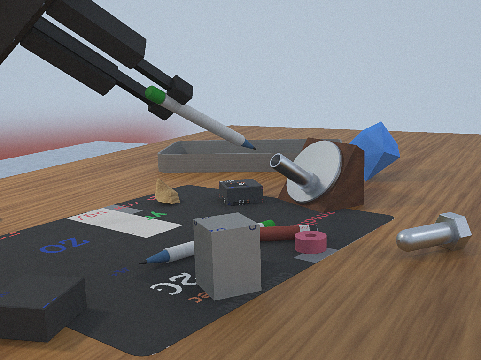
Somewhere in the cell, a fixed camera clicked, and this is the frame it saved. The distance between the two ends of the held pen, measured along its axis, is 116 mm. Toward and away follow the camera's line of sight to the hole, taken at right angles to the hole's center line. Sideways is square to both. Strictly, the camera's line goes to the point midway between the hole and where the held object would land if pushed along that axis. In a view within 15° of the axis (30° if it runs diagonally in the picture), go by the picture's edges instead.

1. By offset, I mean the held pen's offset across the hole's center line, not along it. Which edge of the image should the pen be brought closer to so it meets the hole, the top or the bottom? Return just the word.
top
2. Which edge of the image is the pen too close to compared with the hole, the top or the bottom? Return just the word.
bottom
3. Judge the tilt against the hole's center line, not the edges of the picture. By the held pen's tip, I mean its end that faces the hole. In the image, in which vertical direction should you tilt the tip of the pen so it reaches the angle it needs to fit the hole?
Down
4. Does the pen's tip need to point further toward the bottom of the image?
Yes
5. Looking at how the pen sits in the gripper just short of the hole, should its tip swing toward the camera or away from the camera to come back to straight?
Its tip should swing 13° toward the camera.
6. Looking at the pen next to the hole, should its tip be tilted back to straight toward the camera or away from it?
Its tip should be tilted back toward the camera.
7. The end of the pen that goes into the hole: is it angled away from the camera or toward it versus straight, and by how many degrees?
Away from the camera, 13°
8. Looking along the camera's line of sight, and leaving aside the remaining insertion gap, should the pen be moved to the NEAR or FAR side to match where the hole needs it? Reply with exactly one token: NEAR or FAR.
FAR
